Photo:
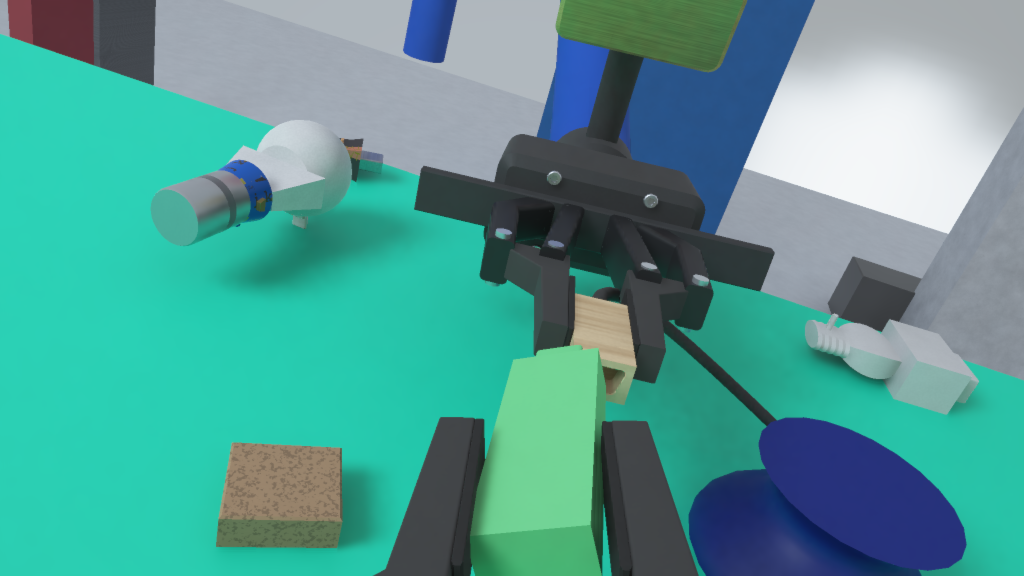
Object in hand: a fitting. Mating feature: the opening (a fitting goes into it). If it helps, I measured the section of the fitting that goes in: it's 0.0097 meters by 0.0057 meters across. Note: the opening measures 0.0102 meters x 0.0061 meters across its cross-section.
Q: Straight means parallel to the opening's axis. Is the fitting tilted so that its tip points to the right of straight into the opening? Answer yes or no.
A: yes
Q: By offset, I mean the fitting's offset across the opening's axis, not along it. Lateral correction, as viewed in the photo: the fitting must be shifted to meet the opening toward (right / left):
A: Right
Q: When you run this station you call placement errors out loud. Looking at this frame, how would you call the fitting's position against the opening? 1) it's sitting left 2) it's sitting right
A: 1
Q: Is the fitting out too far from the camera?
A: No
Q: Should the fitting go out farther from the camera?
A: Yes
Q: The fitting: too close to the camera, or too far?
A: Too close
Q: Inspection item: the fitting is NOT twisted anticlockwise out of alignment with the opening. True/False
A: False
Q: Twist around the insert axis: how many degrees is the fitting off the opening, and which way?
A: 25.0°, counterclockwise
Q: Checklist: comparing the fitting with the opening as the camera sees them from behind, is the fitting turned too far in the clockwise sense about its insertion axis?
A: No
